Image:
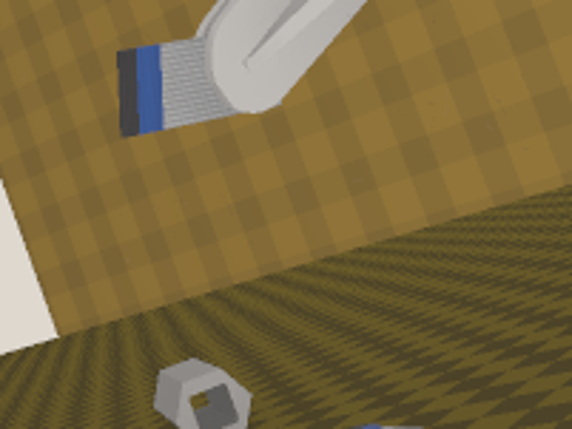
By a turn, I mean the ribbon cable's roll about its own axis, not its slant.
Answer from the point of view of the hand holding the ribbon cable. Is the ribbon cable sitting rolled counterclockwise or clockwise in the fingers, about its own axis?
counterclockwise
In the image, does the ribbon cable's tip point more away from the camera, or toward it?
toward
